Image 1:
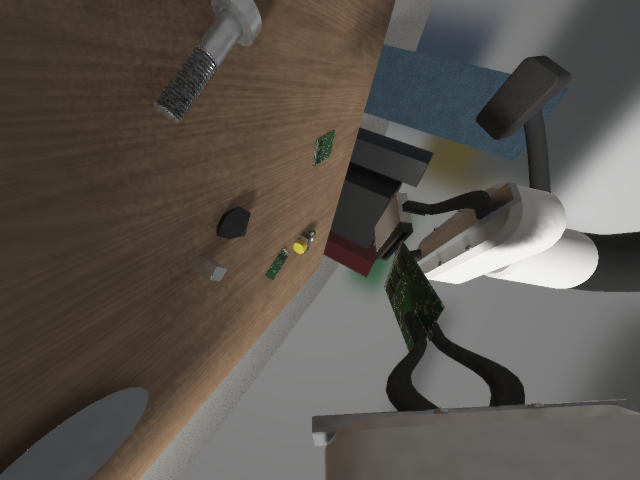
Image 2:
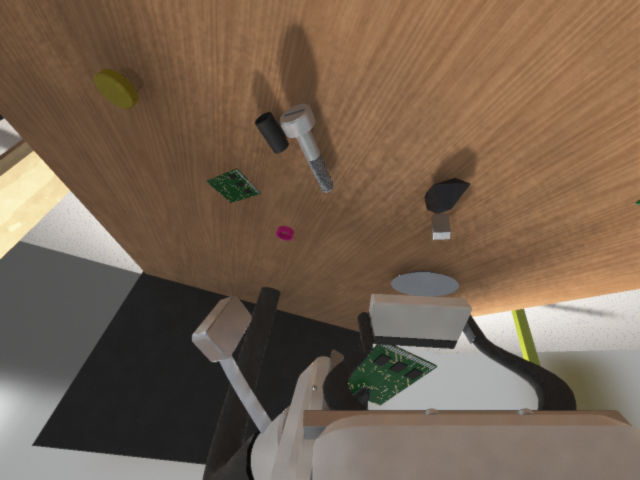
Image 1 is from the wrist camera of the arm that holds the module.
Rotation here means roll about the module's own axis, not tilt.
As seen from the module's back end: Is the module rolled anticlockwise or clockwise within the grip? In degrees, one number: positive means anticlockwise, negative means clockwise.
-9.0
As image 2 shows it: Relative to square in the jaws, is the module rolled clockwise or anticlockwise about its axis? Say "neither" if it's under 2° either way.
Anticlockwise
